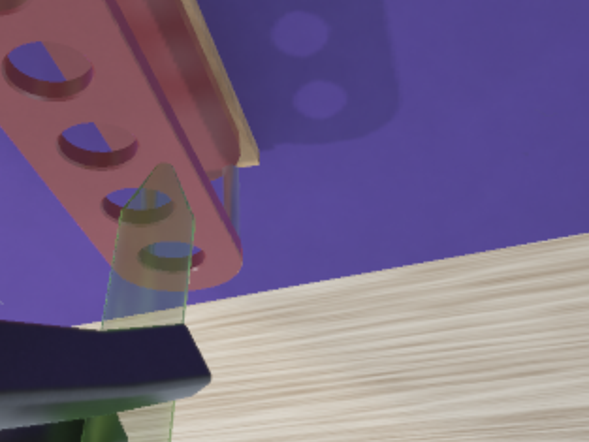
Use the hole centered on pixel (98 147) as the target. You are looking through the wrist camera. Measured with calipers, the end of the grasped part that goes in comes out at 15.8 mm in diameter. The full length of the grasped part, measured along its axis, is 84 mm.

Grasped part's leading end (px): (164, 168)
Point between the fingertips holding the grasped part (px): (144, 392)
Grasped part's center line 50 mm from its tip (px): (136, 372)
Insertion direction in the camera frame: [0.05, -0.85, 0.52]
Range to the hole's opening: 21.9 cm
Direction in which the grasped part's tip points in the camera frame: [0.14, -0.78, 0.61]
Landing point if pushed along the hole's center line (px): (166, 130)
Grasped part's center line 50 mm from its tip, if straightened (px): (158, 387)

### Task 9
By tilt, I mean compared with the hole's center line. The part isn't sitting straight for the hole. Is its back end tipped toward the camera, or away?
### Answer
Toward

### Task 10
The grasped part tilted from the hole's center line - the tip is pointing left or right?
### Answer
Right

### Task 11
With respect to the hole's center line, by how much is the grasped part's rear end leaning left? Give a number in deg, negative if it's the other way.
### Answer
5

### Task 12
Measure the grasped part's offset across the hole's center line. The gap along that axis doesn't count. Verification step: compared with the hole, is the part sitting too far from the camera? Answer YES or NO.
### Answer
NO
